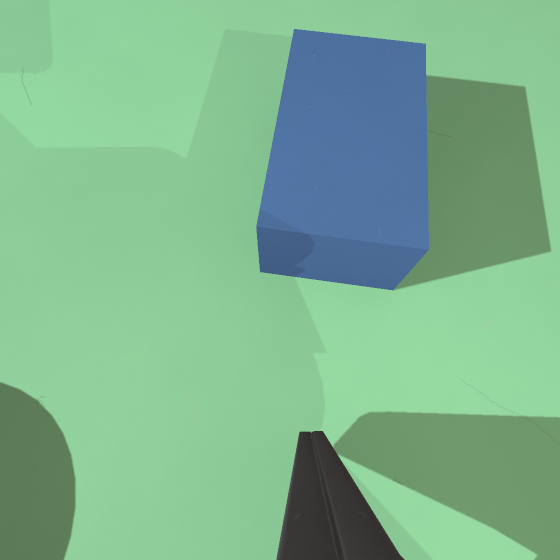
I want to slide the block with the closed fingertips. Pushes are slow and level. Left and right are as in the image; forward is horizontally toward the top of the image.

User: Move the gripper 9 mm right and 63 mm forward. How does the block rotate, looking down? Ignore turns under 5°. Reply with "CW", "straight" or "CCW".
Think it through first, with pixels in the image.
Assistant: The push goes from [310, 444] to [332, 238].
In the image, it goes mostly up.
The center of mass is at [342, 157]. Projected to the push's height, it's at [339, 172].
The push's line passes through the center of mass.
Pushing up, through the center of mass, slides it with almost no turn.
Answer: straight
